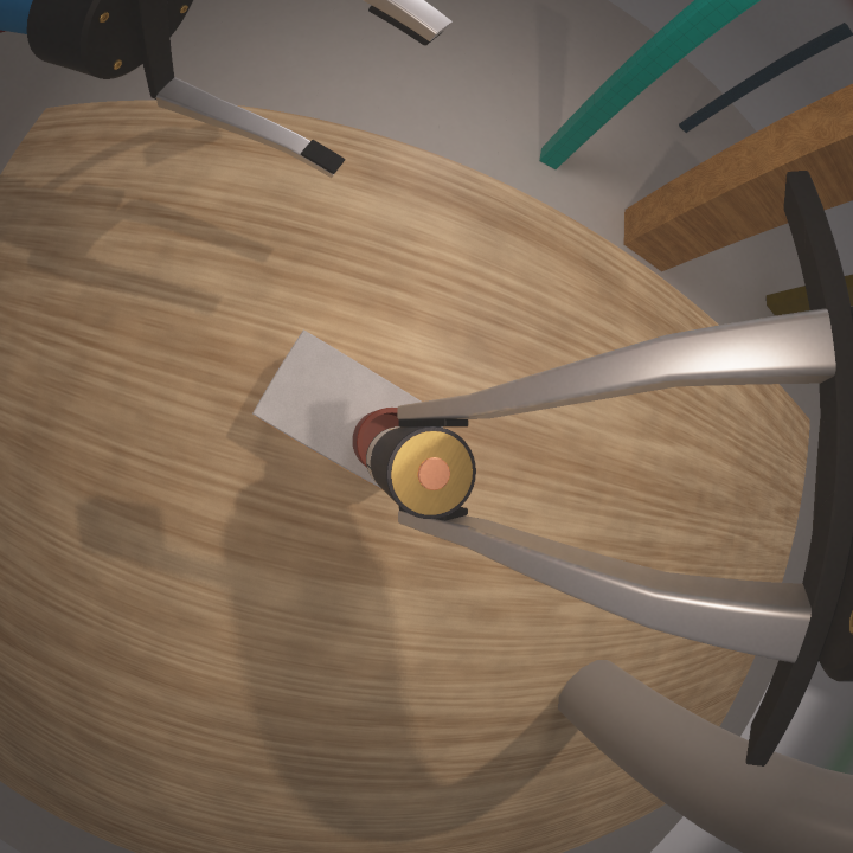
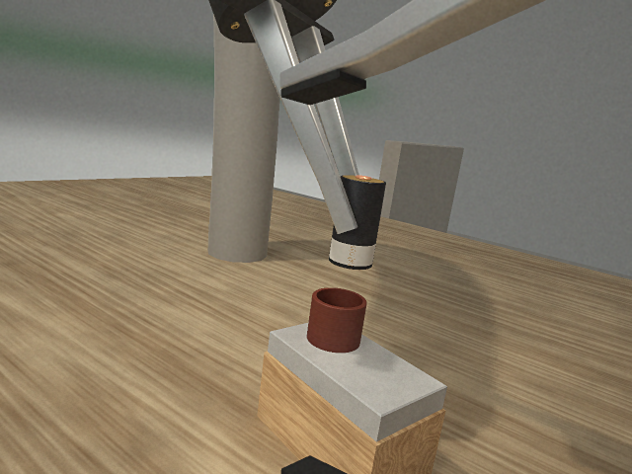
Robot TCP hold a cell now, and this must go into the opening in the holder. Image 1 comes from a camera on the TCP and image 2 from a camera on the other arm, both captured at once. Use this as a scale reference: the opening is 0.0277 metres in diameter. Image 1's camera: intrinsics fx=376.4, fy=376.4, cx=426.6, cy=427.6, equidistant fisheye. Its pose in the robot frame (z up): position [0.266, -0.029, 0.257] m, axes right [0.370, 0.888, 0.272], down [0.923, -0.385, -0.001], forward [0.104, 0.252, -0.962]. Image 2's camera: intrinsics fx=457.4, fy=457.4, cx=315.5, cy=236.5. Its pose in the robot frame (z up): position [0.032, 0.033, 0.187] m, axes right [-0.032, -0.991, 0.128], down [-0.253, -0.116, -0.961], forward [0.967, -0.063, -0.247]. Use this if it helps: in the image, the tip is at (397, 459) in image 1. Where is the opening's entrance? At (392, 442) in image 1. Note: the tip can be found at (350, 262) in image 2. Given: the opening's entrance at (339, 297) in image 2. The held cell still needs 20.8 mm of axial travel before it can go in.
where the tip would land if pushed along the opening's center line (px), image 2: (345, 295)
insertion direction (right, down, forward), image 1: [-0.27, 0.00, 0.96]
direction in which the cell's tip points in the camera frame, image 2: [-0.13, 0.96, 0.25]
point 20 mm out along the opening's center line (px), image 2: (344, 265)
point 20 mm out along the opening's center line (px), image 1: (401, 444)
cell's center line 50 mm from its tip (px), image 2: (363, 178)
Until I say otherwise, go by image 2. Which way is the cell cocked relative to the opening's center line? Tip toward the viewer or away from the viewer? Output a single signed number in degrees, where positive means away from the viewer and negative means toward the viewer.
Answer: 0
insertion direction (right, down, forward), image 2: [-0.13, 0.96, 0.25]
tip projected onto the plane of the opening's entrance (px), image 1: (388, 455)
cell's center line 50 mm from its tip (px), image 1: (433, 473)
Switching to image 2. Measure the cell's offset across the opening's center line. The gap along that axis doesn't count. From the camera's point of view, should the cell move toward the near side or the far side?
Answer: Toward the near side.
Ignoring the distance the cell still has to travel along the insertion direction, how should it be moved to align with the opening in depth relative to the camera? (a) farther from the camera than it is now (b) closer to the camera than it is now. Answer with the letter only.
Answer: b
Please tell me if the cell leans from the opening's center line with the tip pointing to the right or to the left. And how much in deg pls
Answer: 0°
